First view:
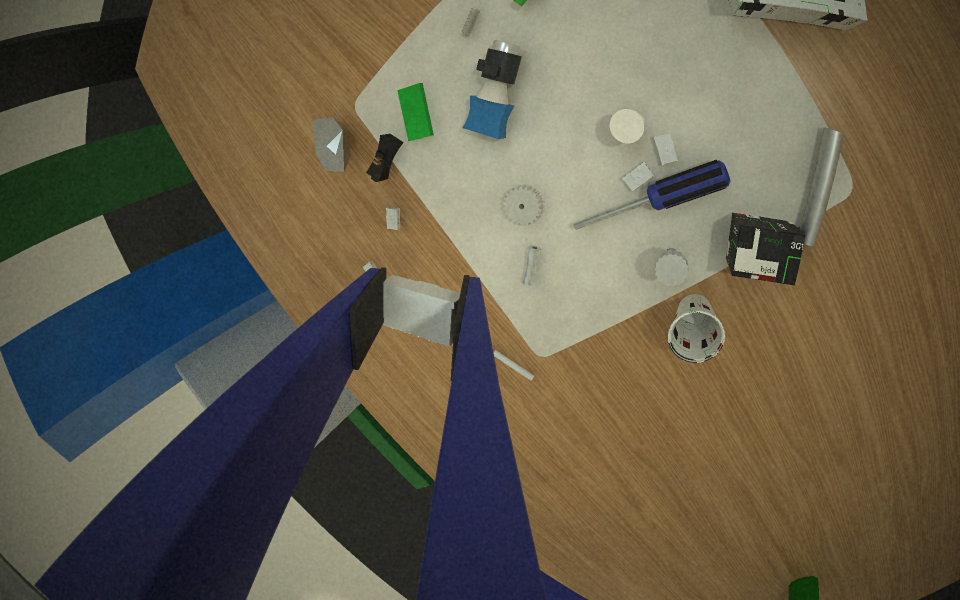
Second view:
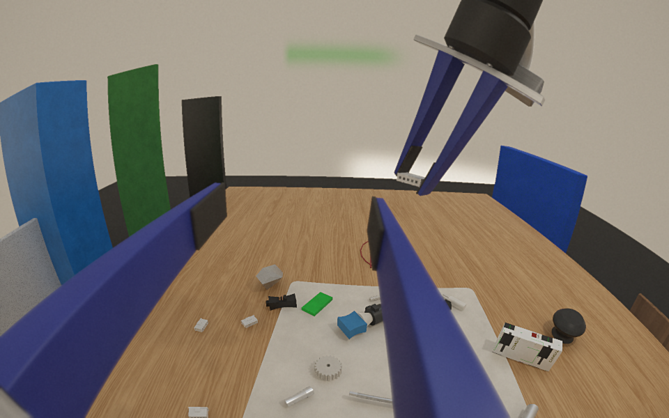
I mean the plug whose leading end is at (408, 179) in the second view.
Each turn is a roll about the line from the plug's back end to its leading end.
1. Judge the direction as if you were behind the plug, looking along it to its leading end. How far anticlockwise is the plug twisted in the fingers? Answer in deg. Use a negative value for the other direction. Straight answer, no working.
-23
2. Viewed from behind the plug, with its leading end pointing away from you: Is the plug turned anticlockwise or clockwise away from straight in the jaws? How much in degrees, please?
clockwise, 23°
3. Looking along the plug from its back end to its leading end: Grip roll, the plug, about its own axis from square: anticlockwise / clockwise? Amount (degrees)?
clockwise, 23°
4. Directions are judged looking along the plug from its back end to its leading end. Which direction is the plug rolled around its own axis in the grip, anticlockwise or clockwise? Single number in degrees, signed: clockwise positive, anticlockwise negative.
23
